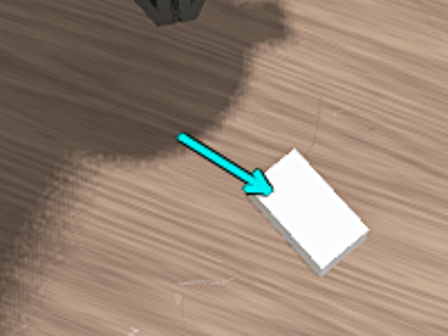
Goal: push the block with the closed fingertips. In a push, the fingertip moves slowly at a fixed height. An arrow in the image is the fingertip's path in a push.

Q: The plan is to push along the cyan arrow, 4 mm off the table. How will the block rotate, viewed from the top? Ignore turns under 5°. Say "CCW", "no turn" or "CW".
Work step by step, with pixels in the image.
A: The push goes from (181, 136) to (267, 190).
In the image, it goes mostly right.
The center of mass is at (307, 213).
The push's line passes through the center of mass.
Pushing right, through the center of mass, slides it with almost no turn.
Answer: no turn
